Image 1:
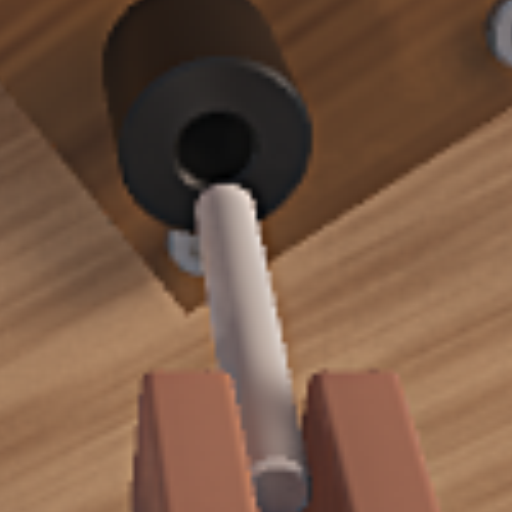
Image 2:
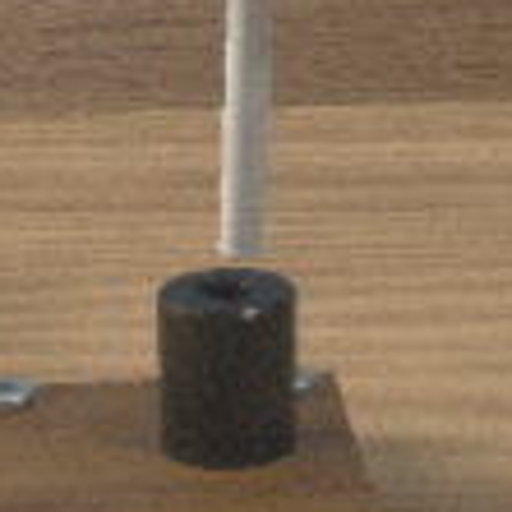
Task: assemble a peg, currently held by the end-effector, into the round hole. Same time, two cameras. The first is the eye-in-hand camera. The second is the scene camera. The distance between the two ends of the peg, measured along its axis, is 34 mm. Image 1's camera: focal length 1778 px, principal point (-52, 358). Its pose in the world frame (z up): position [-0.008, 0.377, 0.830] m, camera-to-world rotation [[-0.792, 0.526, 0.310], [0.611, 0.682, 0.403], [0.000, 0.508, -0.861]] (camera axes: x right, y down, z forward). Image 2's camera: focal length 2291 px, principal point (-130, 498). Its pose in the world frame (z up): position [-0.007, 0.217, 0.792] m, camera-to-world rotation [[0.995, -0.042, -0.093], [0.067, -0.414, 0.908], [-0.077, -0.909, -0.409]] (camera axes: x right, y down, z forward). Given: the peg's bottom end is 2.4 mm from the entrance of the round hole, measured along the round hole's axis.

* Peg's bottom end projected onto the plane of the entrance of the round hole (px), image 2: (240, 278)
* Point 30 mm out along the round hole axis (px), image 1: (286, 374)
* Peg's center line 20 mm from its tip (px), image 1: (250, 355)
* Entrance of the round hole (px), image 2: (226, 288)
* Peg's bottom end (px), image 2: (240, 254)
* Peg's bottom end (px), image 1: (223, 208)
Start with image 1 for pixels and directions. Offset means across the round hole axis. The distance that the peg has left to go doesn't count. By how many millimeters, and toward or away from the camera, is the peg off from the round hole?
3.2 mm away from the camera.
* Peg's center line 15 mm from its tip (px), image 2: (246, 104)
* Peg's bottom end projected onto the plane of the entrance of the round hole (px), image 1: (219, 193)
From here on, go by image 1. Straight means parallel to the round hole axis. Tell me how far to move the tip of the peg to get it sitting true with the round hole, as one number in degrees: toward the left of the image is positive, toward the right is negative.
3°
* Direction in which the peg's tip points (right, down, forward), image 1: [0.06, -0.51, 0.86]
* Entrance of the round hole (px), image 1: (215, 150)
